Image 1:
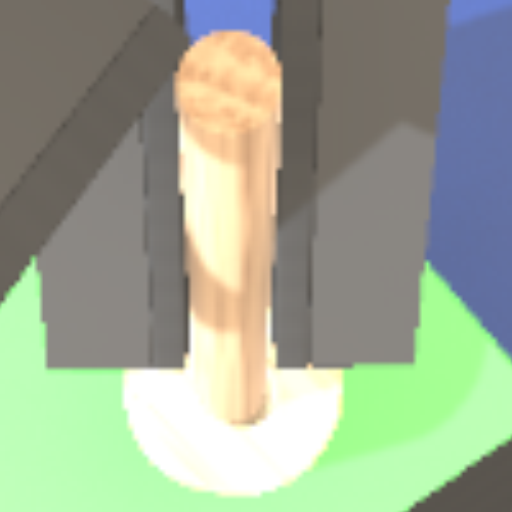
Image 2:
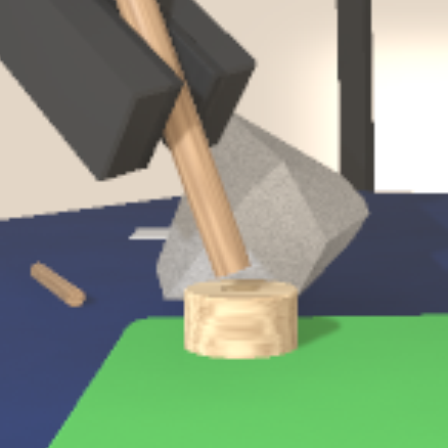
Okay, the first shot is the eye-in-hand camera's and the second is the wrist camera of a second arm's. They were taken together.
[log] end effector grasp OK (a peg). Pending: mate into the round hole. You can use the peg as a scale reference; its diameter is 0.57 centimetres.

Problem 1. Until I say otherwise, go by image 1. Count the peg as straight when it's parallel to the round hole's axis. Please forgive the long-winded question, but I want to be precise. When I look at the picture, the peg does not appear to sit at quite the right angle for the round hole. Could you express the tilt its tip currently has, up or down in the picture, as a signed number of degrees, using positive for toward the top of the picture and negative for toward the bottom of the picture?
-15.8°

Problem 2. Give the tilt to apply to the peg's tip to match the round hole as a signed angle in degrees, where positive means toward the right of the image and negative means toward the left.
-11.2°

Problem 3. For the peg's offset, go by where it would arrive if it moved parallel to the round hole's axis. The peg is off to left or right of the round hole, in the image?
Left

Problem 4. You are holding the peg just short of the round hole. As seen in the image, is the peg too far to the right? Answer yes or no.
No

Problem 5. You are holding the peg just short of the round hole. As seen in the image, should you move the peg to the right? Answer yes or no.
Yes
